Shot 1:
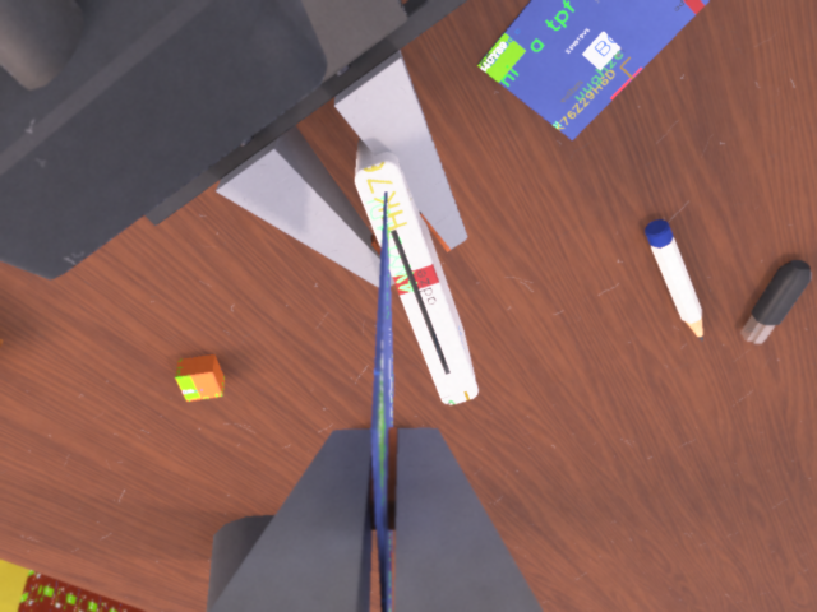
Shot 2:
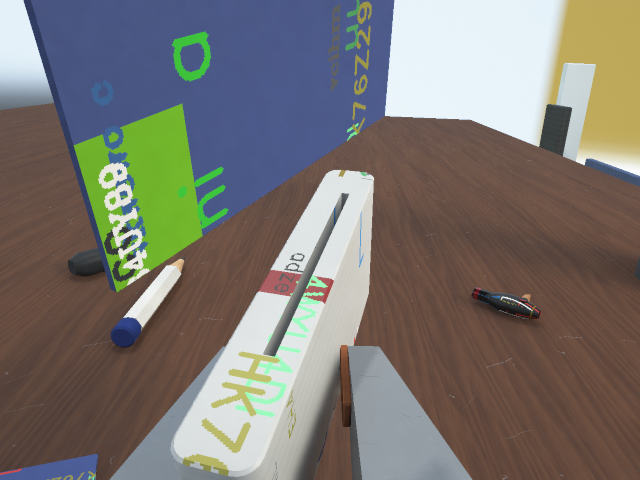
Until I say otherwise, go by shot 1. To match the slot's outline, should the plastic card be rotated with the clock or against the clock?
against
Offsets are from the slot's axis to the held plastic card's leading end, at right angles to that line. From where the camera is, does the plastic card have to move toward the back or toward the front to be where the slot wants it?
back
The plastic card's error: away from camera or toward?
Toward the camera.
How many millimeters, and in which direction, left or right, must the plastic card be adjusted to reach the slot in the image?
9 mm, right
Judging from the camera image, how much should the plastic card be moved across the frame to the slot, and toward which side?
9 mm toward the right
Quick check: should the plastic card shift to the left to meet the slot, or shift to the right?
It should shift to the right.
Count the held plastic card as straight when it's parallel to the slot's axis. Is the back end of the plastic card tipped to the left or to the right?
left
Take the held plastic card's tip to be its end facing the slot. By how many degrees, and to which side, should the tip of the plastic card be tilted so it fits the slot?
2° to the left
